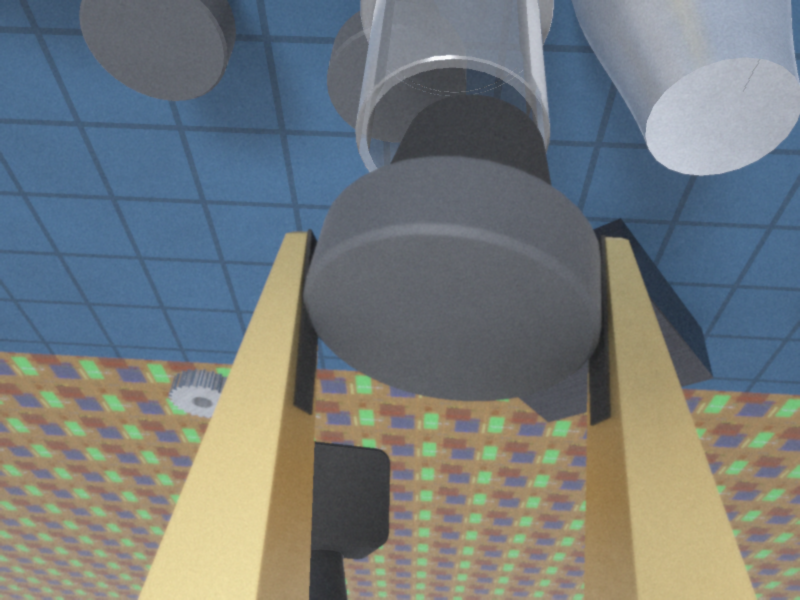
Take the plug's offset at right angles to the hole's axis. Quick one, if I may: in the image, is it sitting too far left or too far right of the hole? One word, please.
right
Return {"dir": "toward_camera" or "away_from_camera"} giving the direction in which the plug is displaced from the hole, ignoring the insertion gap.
{"dir": "toward_camera"}
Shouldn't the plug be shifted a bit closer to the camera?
No
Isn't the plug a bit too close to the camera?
Yes
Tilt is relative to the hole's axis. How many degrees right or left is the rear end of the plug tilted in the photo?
6° left.
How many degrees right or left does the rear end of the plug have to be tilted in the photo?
6° right.
